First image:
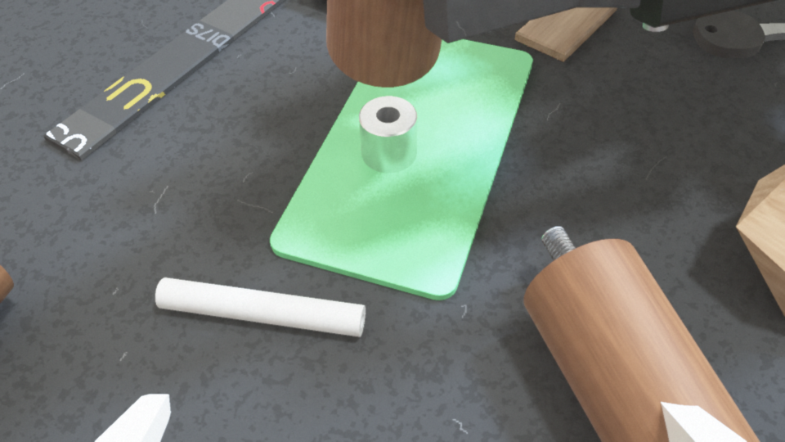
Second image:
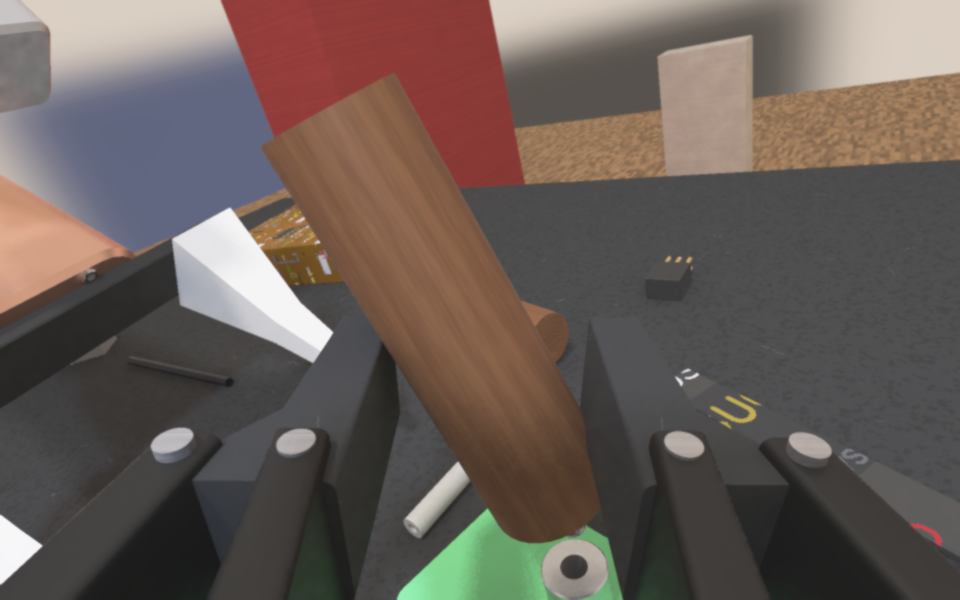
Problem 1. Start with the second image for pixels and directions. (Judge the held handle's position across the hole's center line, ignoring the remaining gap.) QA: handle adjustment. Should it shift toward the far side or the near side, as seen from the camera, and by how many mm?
Near side, 0.8 mm
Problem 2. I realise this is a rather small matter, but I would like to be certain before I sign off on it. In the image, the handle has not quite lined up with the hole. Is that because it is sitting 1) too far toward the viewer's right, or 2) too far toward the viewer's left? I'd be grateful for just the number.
1
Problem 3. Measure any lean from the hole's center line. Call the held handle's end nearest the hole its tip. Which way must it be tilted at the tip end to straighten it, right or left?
left
